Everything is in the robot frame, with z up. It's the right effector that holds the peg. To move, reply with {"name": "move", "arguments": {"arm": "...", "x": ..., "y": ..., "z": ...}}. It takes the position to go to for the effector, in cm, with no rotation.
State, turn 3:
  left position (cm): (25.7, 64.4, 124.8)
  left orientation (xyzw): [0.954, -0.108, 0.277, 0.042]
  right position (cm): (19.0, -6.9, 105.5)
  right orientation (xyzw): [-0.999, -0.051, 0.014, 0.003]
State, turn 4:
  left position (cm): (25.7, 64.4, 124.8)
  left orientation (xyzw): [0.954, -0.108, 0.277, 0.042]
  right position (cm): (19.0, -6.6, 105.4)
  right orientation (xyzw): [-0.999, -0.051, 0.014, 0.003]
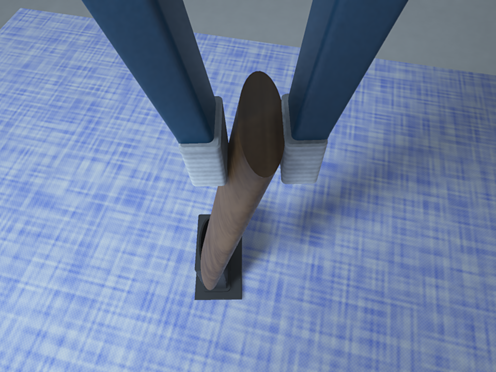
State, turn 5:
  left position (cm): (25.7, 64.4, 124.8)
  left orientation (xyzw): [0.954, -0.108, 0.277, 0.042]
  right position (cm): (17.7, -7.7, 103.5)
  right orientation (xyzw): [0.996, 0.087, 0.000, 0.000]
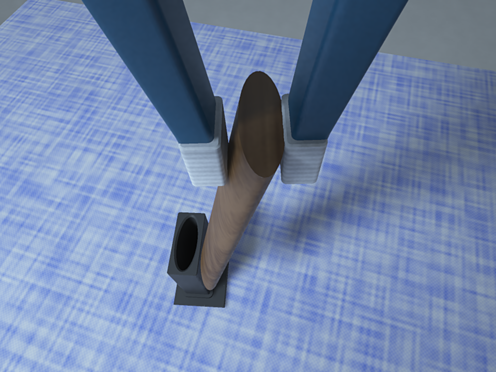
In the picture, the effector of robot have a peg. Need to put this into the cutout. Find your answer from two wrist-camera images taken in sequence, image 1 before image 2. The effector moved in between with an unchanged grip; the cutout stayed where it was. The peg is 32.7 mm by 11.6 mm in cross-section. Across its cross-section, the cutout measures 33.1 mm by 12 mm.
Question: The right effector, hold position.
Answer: {"name": "move", "arguments": {"arm": "right", "x": 17.7, "y": -7.7, "z": 103.5}}
